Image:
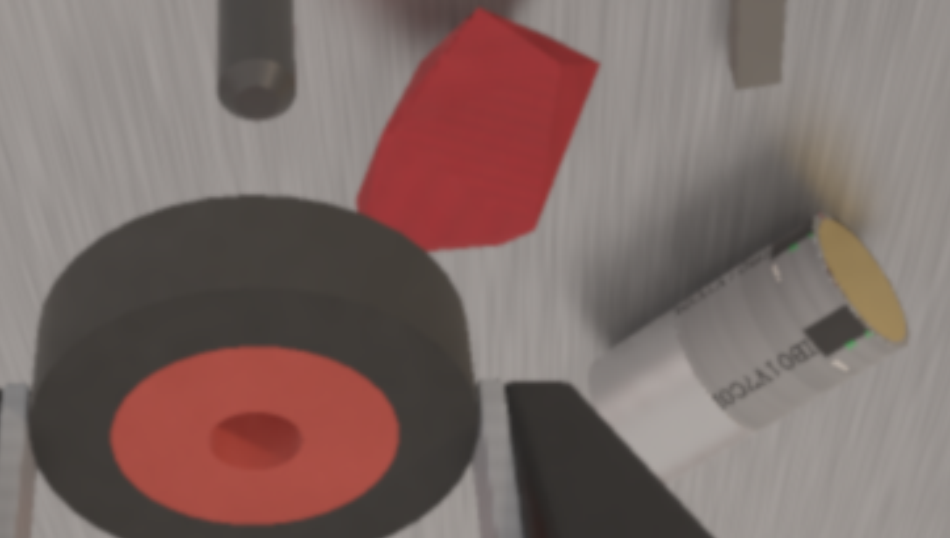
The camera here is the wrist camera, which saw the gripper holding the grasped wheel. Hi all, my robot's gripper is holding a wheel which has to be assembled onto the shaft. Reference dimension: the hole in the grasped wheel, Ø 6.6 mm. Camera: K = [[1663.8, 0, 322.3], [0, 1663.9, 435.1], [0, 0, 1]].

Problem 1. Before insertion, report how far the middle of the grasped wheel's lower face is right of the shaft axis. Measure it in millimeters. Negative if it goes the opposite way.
-0.5
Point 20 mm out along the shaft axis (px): [259, 288]
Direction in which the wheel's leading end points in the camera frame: [-0.04, -0.79, 0.62]
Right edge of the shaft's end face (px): [278, 102]
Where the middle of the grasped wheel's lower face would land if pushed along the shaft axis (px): [251, 146]
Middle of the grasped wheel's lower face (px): [254, 343]
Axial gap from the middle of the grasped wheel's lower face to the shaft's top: 21.3 mm
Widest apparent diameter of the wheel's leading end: 429 px
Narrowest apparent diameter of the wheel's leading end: 283 px

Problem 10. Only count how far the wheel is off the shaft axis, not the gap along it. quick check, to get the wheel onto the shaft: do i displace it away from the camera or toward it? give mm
toward the camera, 4.5 mm
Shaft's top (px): [256, 103]
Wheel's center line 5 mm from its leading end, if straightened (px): [254, 395]
